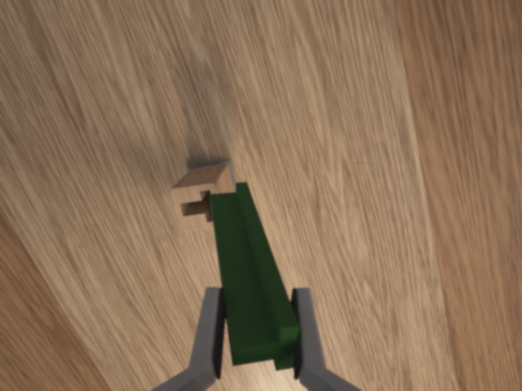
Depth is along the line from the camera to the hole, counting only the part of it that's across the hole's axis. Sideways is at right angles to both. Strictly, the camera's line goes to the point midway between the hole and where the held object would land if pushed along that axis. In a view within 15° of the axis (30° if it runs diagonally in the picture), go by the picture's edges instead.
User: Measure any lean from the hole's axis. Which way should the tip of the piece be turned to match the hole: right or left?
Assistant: Right

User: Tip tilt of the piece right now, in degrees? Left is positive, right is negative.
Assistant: +18°

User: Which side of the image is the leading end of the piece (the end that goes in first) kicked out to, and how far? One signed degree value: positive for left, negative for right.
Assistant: 18°

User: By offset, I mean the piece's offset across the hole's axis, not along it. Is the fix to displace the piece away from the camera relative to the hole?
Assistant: Yes

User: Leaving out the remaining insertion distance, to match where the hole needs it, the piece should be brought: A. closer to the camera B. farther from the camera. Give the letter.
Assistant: B

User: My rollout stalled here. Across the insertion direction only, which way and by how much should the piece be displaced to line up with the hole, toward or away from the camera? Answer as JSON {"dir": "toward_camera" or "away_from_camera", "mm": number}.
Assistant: {"dir": "away_from_camera", "mm": 21.8}

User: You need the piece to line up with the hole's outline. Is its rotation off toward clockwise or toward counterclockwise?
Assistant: It's off toward clockwise.

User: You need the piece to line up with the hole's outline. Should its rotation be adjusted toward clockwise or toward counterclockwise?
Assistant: It should be adjusted toward counterclockwise.

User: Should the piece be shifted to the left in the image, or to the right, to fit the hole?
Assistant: It should be shifted to the left.

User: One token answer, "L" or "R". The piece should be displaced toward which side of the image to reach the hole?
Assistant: L

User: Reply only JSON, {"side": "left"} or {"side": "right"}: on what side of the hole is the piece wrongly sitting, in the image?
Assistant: {"side": "right"}
